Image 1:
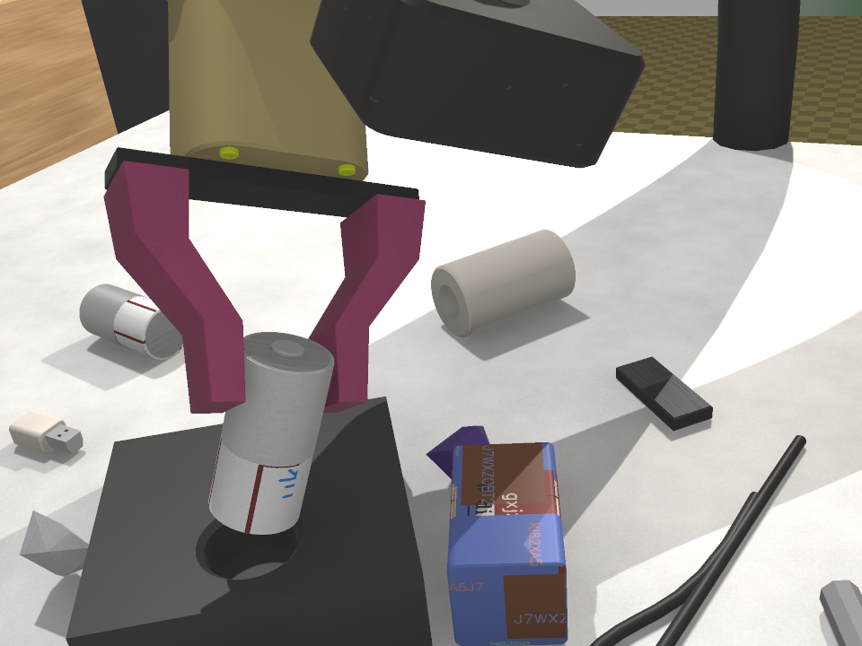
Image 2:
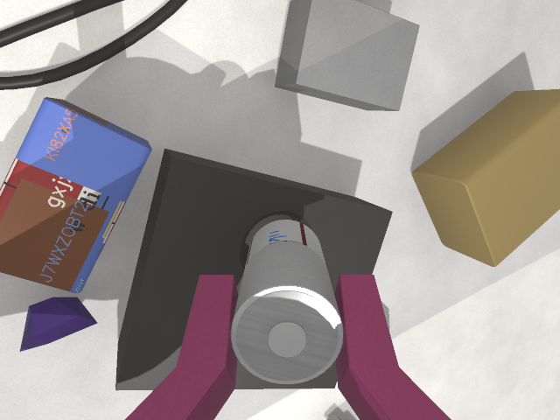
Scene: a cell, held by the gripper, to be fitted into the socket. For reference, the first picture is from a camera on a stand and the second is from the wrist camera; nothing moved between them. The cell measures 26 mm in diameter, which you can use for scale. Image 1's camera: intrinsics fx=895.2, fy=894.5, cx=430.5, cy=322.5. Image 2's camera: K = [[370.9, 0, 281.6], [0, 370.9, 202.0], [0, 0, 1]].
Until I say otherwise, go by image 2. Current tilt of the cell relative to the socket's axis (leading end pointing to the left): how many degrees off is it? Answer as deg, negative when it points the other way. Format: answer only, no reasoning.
-21.6

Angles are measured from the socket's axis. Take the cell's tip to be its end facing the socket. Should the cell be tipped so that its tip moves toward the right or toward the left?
Its tip should move toward the left.

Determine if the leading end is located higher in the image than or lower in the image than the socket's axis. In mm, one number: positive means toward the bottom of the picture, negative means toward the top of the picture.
-3.9

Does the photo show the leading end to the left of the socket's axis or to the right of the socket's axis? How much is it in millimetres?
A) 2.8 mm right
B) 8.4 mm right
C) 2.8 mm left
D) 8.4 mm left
C

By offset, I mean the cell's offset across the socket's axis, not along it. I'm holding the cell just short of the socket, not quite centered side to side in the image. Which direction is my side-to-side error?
Leftward.
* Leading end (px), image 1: x=254, y=508
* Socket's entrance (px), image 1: x=250, y=539
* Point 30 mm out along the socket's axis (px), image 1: x=229, y=459
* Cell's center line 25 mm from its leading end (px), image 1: x=270, y=432
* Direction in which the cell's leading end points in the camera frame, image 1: [-0.24, 0.91, 0.33]
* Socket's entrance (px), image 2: x=279, y=249
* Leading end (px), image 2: x=285, y=253
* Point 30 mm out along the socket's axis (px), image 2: x=312, y=281
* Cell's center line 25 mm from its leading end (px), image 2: x=286, y=286
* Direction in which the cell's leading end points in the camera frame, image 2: [0.00, -0.25, 0.97]
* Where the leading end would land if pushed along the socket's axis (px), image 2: x=272, y=241
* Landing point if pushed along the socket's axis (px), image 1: x=263, y=543
